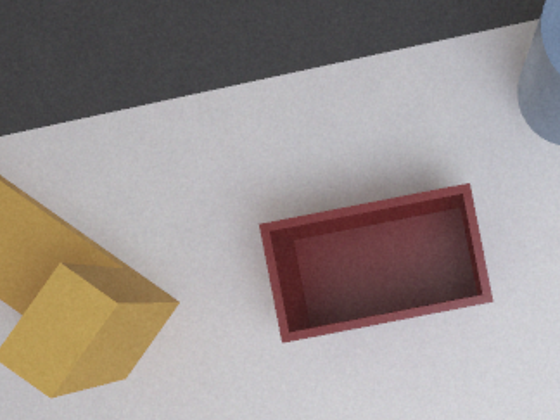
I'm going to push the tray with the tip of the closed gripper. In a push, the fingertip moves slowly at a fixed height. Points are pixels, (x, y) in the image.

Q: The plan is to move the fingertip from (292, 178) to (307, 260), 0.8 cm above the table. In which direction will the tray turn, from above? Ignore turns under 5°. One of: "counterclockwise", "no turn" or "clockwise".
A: counterclockwise
